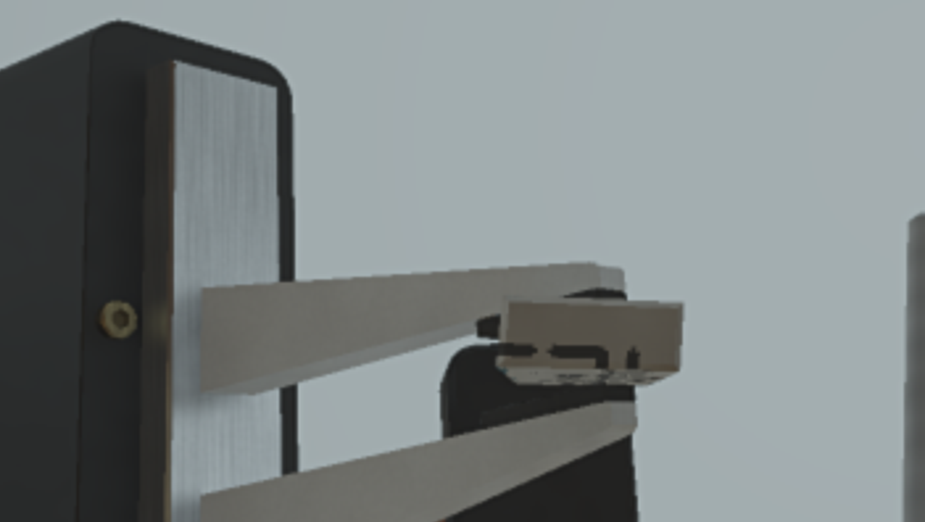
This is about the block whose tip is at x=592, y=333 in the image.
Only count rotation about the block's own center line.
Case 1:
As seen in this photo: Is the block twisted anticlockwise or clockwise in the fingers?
clockwise
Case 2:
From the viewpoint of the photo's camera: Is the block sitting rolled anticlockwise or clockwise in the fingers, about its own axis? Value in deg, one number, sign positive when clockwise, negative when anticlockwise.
8
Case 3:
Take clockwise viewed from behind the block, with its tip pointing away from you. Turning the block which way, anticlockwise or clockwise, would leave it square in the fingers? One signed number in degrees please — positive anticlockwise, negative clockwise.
-8
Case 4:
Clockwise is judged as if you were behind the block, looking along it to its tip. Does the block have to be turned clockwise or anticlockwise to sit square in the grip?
clockwise
